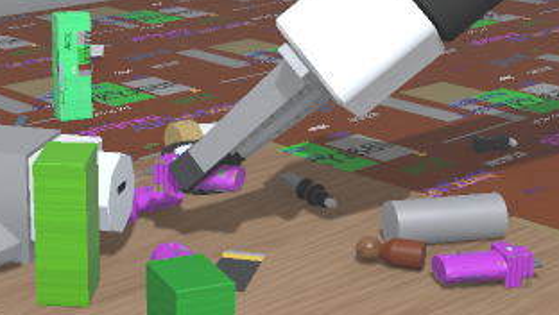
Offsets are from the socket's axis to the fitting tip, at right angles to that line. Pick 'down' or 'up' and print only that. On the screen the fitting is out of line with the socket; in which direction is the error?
up
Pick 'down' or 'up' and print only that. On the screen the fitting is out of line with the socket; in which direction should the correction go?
down
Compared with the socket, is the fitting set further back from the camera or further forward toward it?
Further back
